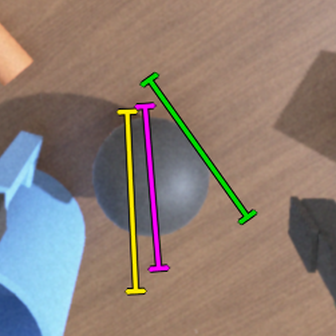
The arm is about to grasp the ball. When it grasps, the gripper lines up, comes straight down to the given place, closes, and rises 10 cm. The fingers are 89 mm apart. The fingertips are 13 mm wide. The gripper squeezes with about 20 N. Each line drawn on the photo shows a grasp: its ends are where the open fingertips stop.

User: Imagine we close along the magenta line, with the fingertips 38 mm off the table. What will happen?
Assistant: It's held firmly, and lifts cleanly.
